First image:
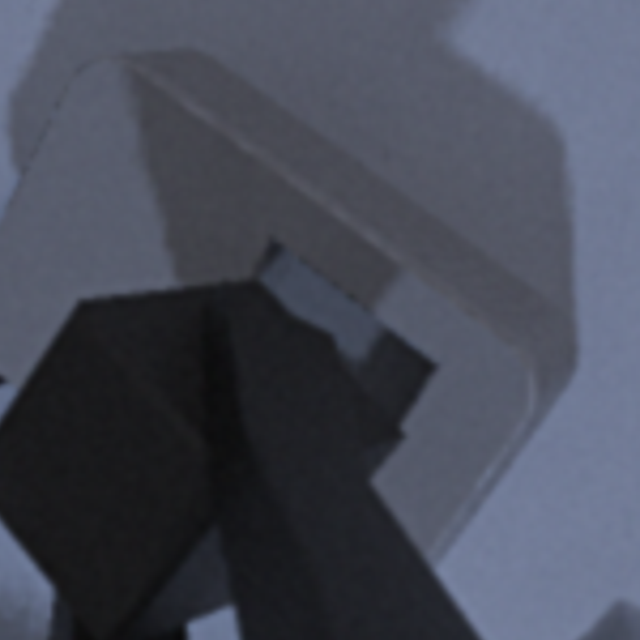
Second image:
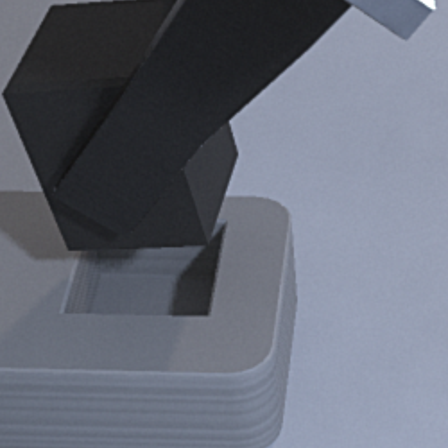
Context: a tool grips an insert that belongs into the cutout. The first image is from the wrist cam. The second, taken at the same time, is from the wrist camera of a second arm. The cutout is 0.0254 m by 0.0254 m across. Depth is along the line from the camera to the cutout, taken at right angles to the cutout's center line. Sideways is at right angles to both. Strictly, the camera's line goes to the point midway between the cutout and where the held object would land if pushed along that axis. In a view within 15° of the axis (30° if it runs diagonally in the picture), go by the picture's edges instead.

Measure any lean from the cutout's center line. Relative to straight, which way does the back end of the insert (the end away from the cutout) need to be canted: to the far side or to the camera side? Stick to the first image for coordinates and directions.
Camera side
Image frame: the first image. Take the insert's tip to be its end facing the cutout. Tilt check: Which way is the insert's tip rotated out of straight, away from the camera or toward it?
The tip is rotated 2.8° toward the camera.
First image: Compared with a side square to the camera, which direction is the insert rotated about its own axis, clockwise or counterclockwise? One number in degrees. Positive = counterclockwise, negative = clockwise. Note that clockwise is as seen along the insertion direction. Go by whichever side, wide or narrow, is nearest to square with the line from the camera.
31.5
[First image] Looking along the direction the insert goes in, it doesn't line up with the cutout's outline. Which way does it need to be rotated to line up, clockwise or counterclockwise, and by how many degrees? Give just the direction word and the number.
counterclockwise 5.2
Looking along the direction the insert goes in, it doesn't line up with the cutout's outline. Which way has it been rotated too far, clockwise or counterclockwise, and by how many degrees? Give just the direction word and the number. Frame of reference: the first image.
clockwise 5.2
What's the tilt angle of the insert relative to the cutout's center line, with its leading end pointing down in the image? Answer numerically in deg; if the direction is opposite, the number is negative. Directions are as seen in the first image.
8.6
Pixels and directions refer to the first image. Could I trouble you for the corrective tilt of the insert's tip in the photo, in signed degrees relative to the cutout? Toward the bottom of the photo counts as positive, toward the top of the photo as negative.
-8.6°
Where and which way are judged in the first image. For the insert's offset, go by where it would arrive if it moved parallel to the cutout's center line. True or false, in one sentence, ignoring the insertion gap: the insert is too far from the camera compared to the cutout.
False, it is not too far from the camera.
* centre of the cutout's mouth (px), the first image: (299, 383)
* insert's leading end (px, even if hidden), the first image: (273, 432)
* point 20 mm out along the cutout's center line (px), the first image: (224, 425)
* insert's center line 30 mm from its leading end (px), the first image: (109, 476)
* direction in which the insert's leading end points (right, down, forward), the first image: [0.59, -0.07, 0.80]
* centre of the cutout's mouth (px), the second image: (146, 264)
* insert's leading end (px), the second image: (157, 205)
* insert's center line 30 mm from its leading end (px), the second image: (104, 57)
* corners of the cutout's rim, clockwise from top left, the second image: (89, 218), (224, 221), (207, 314), (62, 310)
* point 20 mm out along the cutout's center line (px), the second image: (130, 176)
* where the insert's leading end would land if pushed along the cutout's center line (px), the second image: (166, 265)
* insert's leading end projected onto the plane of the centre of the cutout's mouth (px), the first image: (322, 403)
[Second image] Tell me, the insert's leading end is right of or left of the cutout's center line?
right
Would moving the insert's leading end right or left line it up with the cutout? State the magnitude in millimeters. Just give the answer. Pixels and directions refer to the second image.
left, 3.6 mm
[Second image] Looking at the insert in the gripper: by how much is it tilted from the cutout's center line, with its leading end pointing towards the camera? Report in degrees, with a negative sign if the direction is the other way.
3.3
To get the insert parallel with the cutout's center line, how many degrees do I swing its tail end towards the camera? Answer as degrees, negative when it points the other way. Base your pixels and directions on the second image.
3.3
